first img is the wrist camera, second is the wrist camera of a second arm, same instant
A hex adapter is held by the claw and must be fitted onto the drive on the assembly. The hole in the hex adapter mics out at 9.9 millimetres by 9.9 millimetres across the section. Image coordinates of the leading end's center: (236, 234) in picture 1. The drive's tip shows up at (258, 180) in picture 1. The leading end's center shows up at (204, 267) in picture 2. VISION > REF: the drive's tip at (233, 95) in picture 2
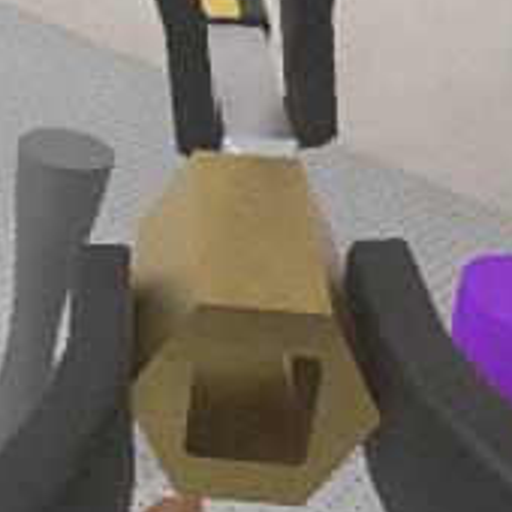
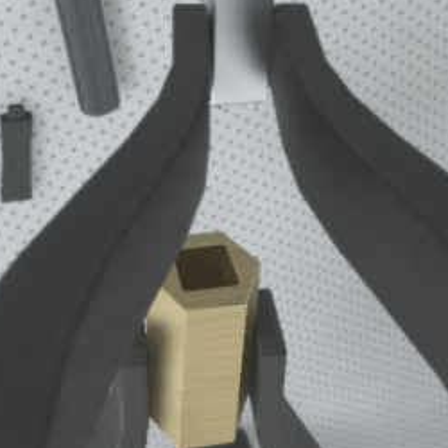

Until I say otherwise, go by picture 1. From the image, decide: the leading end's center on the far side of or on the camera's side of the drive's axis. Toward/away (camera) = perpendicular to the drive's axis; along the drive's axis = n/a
camera's side
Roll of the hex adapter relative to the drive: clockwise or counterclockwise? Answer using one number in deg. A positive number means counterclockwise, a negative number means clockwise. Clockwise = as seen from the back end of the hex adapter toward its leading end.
-1
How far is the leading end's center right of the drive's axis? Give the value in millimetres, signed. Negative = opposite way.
-4
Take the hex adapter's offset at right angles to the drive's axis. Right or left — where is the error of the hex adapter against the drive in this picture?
Left
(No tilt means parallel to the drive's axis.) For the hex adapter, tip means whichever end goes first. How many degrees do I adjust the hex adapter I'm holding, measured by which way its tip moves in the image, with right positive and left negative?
-2°
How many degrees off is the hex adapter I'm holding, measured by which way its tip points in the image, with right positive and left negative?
2°
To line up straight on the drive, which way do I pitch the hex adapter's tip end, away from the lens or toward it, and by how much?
Toward the lens, 3°
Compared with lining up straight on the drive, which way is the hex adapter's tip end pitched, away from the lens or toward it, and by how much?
Away from the lens, 3°
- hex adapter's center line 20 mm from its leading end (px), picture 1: (244, 325)
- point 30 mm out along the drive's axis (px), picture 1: (284, 296)
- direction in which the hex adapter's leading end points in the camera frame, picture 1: [0.07, -0.41, 0.91]
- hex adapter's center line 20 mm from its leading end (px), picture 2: (199, 350)
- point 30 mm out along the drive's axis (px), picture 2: (227, 233)
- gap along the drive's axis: 30 mm
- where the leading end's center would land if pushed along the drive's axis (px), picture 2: (207, 124)
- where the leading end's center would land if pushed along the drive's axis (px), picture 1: (218, 125)
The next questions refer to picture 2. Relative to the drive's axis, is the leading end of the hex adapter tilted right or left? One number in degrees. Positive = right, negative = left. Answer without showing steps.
2
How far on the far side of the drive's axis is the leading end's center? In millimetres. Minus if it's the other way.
-8
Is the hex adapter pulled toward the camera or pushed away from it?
pulled
